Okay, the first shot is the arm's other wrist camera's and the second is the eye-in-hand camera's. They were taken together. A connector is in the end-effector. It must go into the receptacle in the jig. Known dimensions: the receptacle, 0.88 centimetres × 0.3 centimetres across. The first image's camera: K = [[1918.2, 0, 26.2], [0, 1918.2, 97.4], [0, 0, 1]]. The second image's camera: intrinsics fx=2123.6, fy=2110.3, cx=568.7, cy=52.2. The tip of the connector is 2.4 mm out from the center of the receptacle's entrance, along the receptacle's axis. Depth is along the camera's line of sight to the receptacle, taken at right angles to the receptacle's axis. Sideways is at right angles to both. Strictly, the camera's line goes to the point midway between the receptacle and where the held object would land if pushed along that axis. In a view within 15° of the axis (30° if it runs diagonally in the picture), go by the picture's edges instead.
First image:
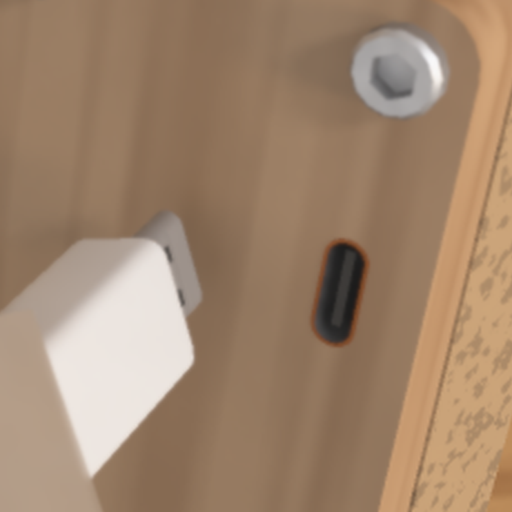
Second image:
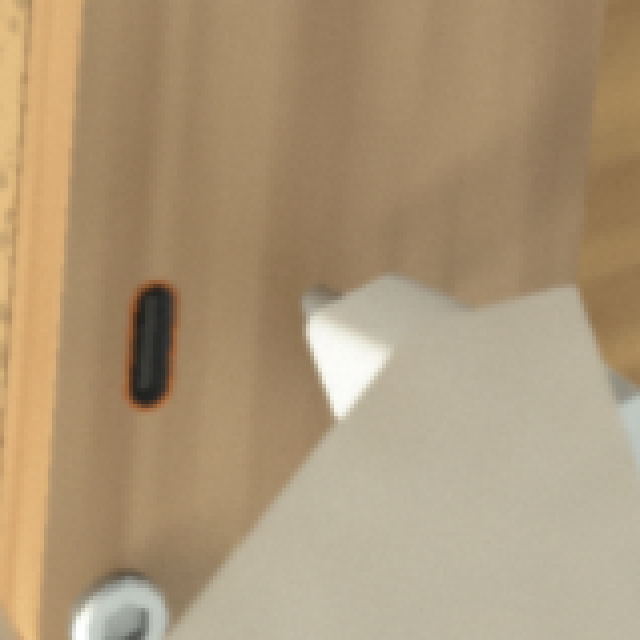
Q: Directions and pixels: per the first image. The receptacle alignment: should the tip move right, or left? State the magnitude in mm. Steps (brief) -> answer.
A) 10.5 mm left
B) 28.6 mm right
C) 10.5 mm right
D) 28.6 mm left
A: Tip at x=179, y=257, receptacle at x=339, y=293
Gap along the axis ≈ 2.4 mm
Pushed straight in, it lands at x=192, y=244
Its miss has a component of 139.4 px left
Scale that way ≈ 13.26 px/mm
Offset = 139.4 / 13.26 = 10.5 mm
So: C
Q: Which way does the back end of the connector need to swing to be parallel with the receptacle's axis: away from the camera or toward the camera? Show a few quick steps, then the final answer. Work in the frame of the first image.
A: If it were straight, the connector would be seen about 37° from end-on
It's seen about 40° from end-on
Its back end leans 40 - 37 = 3° away from the camera, so its tip points toward the camera
So: toward
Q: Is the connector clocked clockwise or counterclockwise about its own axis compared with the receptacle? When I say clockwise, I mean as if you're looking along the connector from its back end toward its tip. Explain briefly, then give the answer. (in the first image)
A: Across its tip, its midline runs from x=165, y=209 to x=192, y=304
Matched to the receptacle, that would run from x=185, y=212 to x=173, y=300
So it's rolled about 24° counterclockwise
So: counterclockwise
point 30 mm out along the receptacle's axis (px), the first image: x=159, y=499
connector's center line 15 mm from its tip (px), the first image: x=82, y=355
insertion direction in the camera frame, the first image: [0.50, -0.35, 0.79]
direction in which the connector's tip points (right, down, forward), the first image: [0.52, -0.40, 0.76]
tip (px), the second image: x=330, y=337
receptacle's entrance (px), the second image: x=151, y=345
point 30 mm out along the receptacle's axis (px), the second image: x=336, y=497
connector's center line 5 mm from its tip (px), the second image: x=361, y=353
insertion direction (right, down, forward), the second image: [-0.51, -0.17, 0.84]
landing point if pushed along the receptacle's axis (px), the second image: x=315, y=328
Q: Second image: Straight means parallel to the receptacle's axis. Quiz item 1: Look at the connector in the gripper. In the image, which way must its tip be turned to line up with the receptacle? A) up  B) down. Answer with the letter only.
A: A
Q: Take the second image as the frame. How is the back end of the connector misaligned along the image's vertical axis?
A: Tilted up
